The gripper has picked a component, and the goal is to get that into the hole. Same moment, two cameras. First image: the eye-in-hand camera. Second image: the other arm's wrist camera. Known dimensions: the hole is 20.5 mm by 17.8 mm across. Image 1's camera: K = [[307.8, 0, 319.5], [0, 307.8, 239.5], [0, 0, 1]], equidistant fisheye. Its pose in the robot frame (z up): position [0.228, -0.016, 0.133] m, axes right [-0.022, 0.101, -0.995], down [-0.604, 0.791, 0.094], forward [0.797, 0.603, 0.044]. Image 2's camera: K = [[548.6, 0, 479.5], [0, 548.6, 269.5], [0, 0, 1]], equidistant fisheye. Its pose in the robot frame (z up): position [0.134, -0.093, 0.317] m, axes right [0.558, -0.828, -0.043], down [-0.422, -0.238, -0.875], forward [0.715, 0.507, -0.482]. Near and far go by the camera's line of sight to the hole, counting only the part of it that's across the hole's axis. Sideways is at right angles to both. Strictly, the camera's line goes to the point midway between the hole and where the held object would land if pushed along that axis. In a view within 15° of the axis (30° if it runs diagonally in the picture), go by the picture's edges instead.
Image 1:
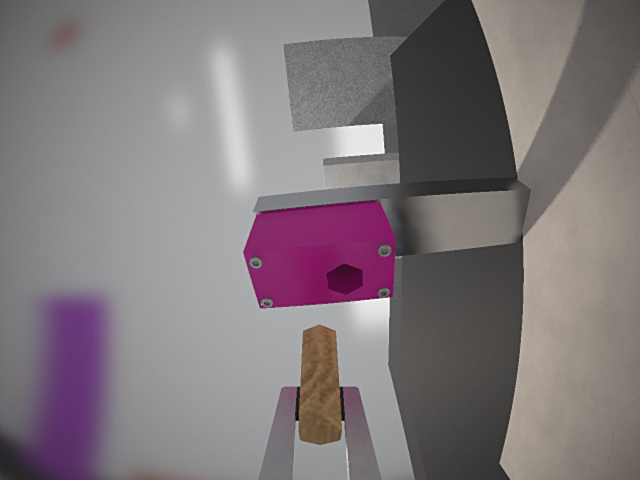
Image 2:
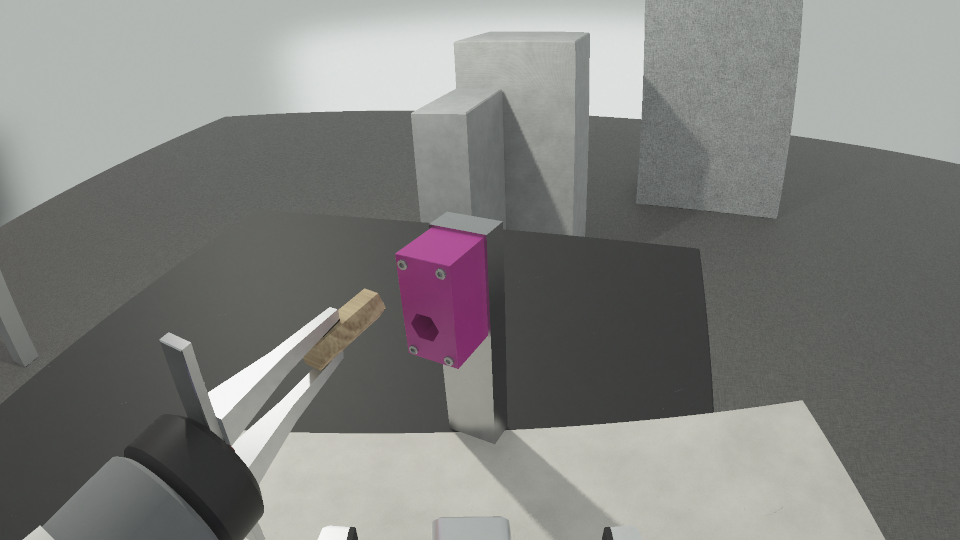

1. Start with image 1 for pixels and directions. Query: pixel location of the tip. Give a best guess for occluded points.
(319,335)
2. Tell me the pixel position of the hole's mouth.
(345,279)
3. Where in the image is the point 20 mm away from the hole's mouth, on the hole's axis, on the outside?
(348,307)
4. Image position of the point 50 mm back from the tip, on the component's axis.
(320,418)
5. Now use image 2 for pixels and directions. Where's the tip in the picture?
(373,301)
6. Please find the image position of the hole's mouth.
(424,327)
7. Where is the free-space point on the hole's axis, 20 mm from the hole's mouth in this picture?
(406,345)
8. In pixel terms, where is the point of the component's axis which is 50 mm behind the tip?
(321,346)
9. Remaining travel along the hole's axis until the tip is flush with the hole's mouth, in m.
0.0096 m
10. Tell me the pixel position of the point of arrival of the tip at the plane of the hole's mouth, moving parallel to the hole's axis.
(382,294)
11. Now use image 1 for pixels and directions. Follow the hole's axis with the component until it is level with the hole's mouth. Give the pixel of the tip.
(319,322)
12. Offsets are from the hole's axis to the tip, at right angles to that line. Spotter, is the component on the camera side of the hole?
No
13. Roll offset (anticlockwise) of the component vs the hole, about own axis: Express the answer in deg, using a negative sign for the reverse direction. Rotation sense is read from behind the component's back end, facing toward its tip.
-6.0
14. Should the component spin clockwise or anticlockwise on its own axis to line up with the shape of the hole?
Anticlockwise
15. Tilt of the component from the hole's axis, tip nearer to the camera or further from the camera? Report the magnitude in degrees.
Further, 2.7°
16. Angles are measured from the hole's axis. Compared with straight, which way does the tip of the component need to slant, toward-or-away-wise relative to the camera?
Toward the camera
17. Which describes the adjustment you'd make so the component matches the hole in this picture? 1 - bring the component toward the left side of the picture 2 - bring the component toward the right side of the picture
2
